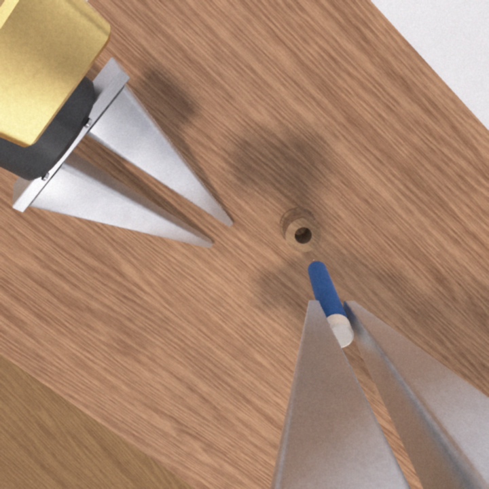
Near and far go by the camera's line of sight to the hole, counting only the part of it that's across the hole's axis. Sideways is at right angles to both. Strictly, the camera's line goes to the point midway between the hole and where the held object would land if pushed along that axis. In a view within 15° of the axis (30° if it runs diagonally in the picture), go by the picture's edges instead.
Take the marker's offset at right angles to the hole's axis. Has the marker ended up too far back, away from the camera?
Yes
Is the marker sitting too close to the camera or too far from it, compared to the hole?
Too far
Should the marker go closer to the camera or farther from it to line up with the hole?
Closer
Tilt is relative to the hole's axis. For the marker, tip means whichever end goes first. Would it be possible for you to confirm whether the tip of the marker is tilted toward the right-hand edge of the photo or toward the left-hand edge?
It is tilted toward the right-hand edge.
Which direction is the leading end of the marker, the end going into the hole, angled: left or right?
right
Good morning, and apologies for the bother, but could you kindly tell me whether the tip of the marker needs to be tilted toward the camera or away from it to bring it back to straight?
Toward
